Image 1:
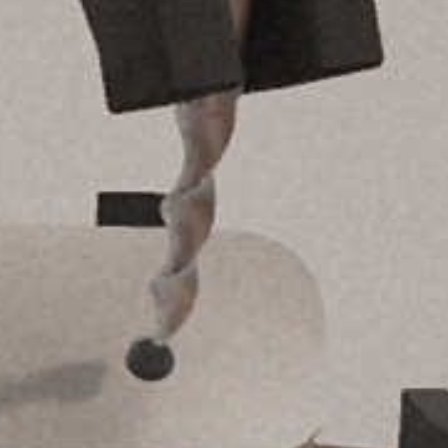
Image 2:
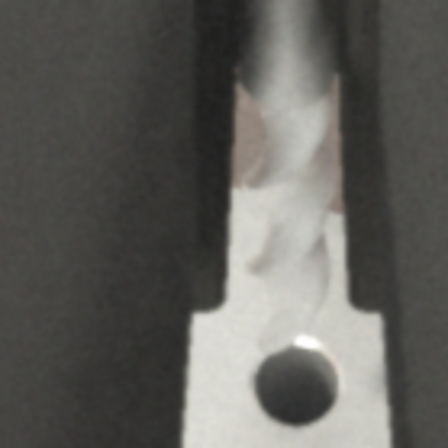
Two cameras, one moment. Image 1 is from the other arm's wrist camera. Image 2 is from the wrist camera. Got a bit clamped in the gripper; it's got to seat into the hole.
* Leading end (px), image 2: [287, 322]

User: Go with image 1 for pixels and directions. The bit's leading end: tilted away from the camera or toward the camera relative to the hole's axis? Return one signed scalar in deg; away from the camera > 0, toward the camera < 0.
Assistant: 0.0
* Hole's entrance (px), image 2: [296, 383]

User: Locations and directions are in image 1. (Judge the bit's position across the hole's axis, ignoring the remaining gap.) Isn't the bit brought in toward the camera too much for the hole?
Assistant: Yes
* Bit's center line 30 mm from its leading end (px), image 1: [197, 154]
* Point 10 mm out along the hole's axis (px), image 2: [297, 333]
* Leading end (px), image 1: [165, 326]
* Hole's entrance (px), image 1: [150, 358]
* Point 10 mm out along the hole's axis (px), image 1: [157, 314]
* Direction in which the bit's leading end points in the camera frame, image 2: [0.00, 0.53, 0.85]
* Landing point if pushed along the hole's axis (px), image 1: [158, 365]
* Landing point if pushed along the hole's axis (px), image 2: [286, 367]
